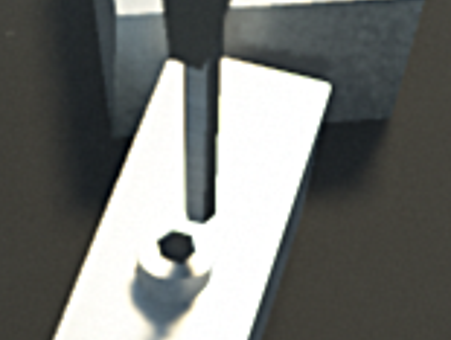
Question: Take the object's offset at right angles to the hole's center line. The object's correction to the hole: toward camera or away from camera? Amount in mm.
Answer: Toward camera, 0.9 mm.
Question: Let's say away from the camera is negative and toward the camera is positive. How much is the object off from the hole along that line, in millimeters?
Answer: -0.9 mm
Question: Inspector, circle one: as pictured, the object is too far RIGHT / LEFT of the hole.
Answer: Right
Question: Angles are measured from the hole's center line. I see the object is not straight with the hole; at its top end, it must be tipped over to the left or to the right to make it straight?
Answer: It must be tipped to the right.
